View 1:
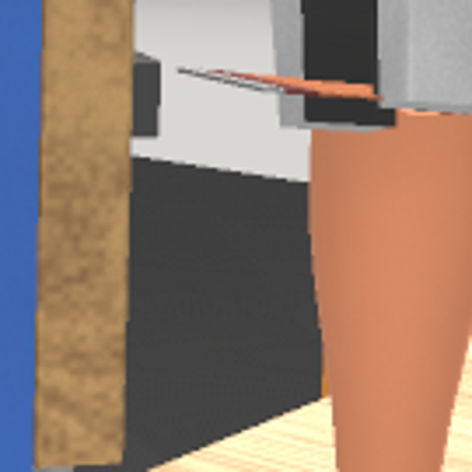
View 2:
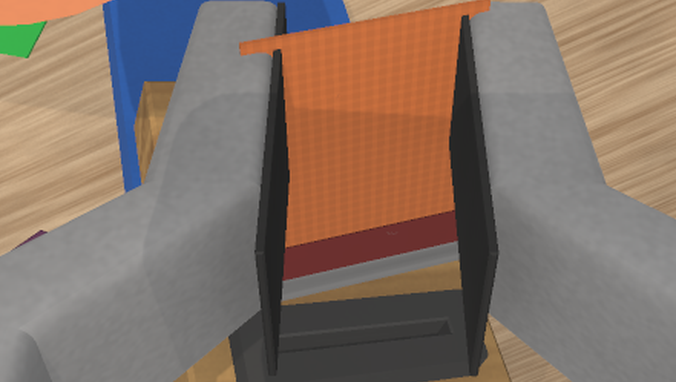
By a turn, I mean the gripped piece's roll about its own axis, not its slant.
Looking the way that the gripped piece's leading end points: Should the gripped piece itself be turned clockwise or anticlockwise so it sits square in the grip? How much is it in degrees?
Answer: 15° clockwise

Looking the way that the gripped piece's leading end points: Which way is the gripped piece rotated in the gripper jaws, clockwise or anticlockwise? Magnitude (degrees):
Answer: 15° anticlockwise

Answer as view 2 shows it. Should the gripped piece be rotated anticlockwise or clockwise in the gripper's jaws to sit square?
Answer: Clockwise

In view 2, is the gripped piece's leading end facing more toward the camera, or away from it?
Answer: Away

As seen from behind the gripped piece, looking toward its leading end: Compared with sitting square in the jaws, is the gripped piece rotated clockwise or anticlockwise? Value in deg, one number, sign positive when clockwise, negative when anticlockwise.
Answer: -15
